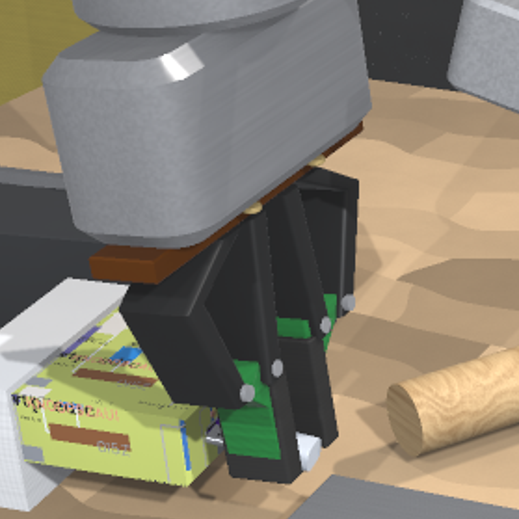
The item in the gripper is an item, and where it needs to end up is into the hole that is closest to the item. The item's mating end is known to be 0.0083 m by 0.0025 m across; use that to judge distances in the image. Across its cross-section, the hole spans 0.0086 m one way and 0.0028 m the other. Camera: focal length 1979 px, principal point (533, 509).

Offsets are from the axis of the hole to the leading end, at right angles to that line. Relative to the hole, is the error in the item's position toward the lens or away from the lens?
Toward the lens
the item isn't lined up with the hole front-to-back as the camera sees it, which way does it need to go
back, away from the camera
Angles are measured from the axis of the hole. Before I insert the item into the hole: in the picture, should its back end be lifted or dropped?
Lifted
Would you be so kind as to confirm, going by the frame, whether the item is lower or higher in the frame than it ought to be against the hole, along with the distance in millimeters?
Lower, 1.9 mm
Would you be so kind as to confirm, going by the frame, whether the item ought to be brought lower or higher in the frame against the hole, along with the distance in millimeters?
Higher, 1.9 mm
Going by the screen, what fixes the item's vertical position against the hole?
Bring it higher
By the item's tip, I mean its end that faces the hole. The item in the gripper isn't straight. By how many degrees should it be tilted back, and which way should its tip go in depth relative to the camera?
8°, tip away from the camera
